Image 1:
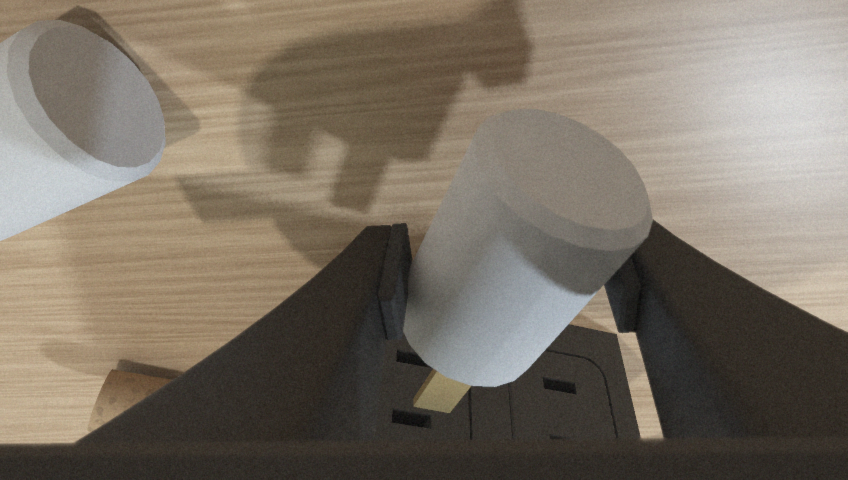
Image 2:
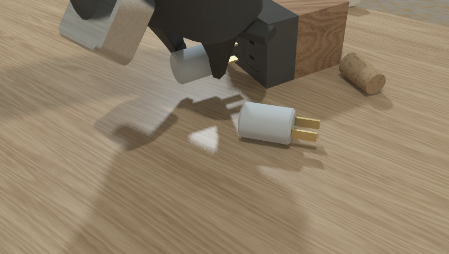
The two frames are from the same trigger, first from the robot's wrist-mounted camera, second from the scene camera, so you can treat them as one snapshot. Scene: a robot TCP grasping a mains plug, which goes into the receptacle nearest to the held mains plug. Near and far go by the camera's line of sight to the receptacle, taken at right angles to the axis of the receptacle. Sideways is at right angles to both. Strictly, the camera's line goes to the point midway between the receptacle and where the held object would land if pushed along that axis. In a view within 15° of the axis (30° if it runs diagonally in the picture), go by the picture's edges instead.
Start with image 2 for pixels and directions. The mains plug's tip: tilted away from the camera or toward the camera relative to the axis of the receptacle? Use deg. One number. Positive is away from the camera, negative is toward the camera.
-2

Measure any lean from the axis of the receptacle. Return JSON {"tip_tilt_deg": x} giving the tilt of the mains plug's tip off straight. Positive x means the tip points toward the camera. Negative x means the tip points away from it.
{"tip_tilt_deg": 2}

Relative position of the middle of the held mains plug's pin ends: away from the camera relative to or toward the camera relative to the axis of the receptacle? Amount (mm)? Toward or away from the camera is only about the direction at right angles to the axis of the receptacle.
Toward, 2 mm
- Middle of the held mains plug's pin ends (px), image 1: [431, 372]
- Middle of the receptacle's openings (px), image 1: [413, 387]
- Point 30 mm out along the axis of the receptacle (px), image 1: [466, 301]
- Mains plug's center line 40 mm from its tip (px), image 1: [536, 215]
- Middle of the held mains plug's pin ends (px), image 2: [236, 50]
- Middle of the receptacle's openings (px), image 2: [251, 50]
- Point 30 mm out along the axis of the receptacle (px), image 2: [216, 60]
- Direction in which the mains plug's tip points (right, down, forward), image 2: [0.89, -0.33, 0.32]
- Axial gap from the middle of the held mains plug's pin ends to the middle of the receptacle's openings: 13 mm
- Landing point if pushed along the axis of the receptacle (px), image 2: [251, 45]
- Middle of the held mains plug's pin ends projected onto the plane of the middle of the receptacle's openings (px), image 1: [410, 405]

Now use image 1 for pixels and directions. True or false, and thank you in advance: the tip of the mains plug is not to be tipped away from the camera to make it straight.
False
